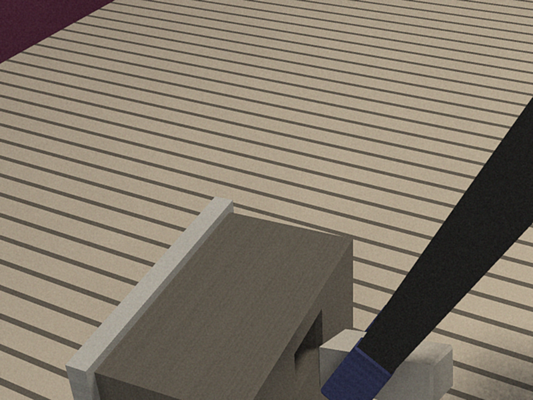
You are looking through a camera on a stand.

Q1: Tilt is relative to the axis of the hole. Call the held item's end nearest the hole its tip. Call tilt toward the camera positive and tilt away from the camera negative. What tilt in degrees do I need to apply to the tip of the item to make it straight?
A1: +9.9°
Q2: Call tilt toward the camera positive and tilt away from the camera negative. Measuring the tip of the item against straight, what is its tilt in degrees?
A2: -9.9°
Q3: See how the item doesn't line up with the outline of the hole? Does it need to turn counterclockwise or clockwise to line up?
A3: counterclockwise
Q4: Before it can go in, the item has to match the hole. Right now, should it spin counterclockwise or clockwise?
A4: counterclockwise
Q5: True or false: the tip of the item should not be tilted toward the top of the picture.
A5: False
